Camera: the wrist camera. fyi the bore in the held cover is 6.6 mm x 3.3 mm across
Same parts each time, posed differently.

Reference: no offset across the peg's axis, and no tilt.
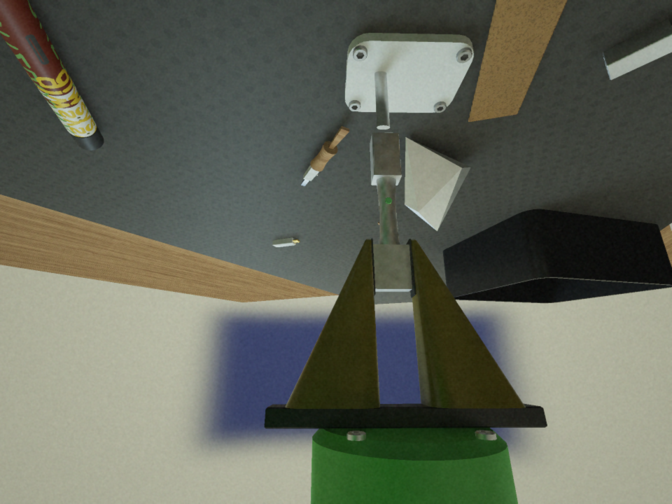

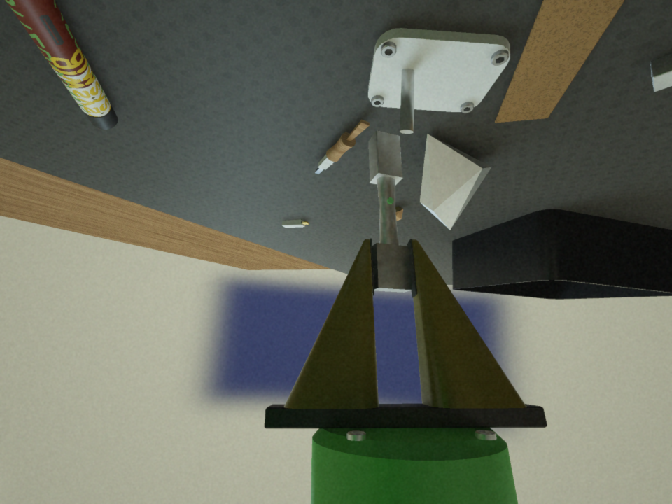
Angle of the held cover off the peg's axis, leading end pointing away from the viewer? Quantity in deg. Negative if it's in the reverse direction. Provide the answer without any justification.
4
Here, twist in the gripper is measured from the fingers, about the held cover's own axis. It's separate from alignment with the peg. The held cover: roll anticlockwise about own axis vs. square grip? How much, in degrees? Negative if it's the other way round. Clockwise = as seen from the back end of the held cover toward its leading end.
-17
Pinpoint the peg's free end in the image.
(406, 131)

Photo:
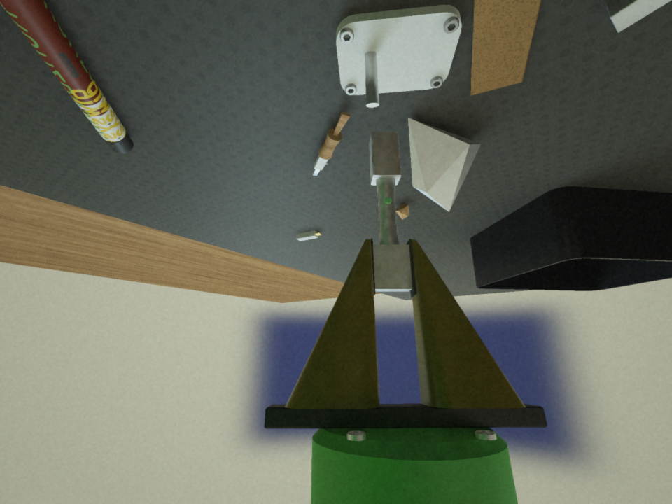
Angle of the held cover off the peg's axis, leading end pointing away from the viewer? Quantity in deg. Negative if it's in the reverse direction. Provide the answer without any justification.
0
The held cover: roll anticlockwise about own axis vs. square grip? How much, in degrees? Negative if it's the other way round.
0
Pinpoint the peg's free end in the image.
(372, 105)

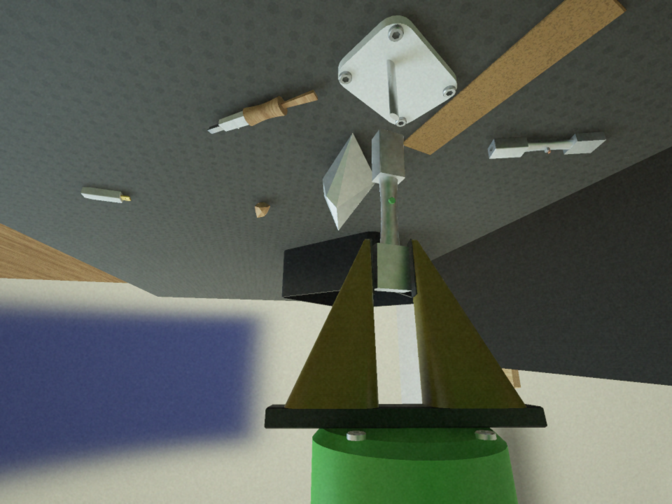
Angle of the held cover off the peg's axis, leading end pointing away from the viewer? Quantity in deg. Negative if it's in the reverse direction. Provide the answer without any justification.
-1
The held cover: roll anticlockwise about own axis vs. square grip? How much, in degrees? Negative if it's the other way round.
-17
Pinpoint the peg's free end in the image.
(394, 116)

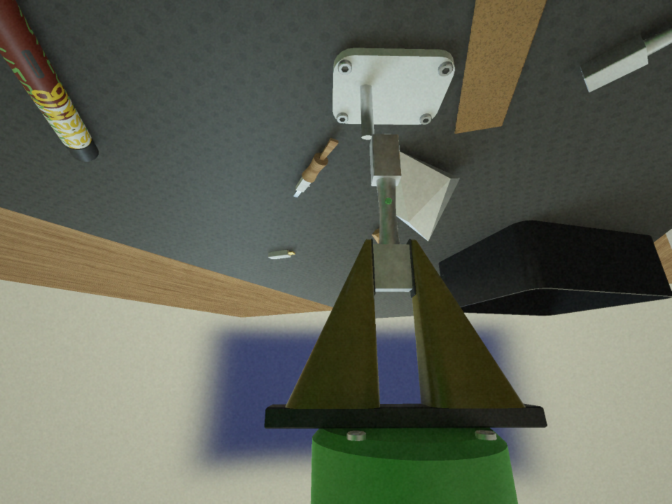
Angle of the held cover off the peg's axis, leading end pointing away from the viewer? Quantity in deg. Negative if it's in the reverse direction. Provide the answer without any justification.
-2
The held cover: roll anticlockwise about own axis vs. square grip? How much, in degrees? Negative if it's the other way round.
0
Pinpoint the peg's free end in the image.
(368, 137)

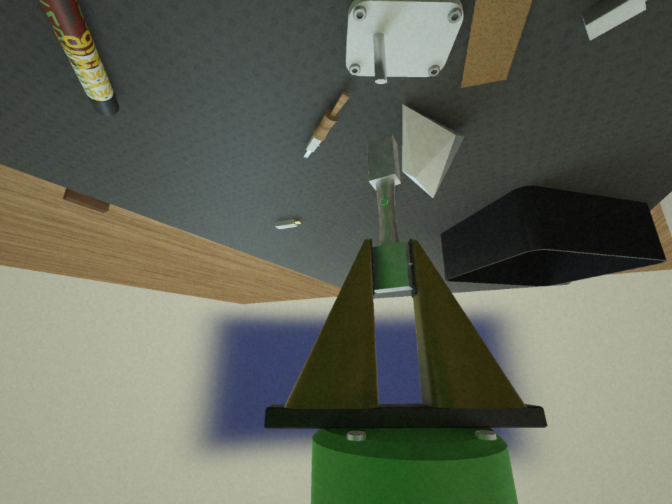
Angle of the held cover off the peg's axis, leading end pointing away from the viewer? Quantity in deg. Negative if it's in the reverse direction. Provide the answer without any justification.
3
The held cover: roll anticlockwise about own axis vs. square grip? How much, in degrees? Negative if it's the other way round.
29
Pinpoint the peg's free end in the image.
(381, 81)

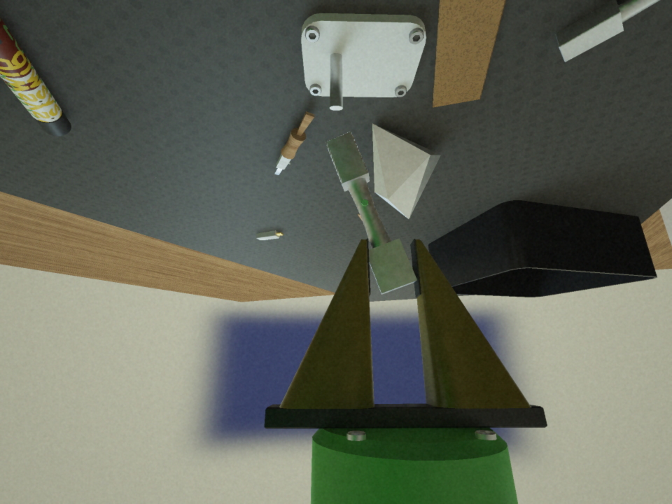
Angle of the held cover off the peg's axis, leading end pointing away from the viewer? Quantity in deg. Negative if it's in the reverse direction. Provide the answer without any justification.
-2
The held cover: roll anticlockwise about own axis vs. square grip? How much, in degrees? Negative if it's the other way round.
10
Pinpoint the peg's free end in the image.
(336, 108)

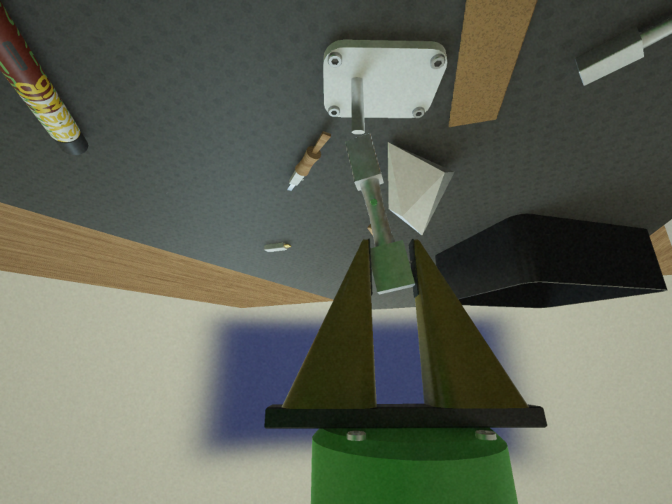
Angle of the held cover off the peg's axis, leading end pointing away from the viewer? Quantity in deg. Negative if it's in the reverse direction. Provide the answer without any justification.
0
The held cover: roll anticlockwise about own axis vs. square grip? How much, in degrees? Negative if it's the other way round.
16
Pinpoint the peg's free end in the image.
(358, 132)
